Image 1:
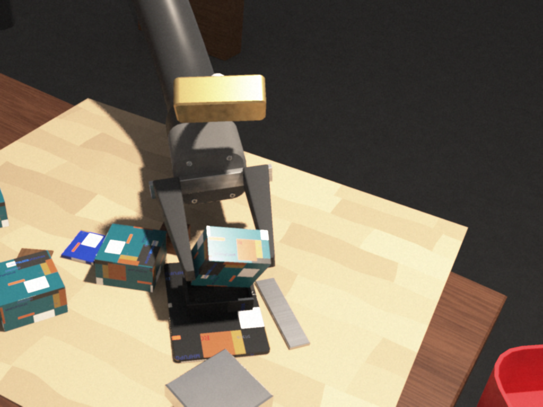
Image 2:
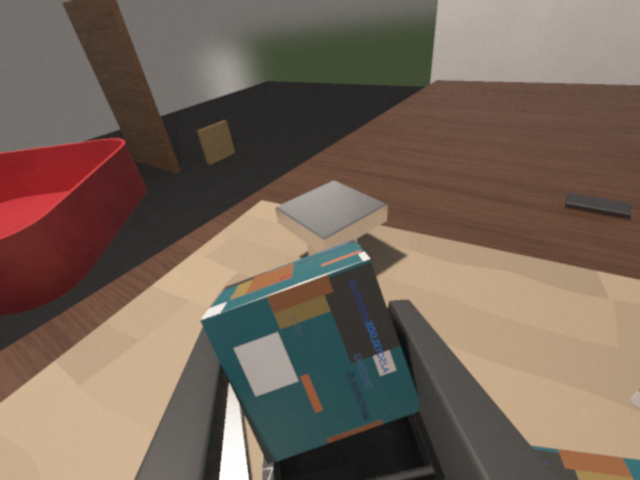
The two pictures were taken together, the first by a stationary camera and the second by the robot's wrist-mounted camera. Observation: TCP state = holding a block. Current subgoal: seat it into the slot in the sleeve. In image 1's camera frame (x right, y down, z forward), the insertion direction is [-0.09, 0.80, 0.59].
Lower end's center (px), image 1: (219, 270)
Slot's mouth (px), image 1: (217, 287)
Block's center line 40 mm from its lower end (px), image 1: (235, 249)
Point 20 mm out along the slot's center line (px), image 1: (218, 269)
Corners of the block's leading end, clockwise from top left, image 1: (189, 252), (246, 255), (249, 287), (191, 285)
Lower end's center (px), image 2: (339, 405)
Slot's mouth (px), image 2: (345, 435)
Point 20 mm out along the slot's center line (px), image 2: (342, 408)
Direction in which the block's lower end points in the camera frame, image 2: [0.34, 0.92, 0.18]
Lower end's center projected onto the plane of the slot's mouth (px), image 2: (343, 432)
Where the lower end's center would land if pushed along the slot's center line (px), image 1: (218, 288)

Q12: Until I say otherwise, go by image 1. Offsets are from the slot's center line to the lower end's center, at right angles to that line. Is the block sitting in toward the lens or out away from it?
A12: in

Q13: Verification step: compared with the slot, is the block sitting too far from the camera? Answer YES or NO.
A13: NO

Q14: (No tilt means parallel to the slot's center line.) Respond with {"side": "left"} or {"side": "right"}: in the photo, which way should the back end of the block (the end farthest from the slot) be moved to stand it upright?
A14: {"side": "left"}

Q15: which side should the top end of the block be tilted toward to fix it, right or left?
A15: left

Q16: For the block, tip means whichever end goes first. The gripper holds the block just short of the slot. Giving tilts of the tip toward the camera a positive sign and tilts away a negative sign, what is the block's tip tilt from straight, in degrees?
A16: -24°

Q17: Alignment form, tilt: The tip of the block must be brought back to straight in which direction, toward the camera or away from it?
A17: The tip must be brought back 24° toward the camera.

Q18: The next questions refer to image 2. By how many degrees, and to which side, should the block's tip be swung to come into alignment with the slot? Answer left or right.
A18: 13 degrees, left

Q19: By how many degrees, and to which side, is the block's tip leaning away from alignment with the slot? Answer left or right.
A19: 13 degrees, right

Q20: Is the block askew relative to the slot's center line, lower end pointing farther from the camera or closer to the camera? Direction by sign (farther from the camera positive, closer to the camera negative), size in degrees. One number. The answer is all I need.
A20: -25

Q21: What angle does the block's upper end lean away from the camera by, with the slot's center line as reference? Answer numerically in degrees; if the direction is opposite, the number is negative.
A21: 25
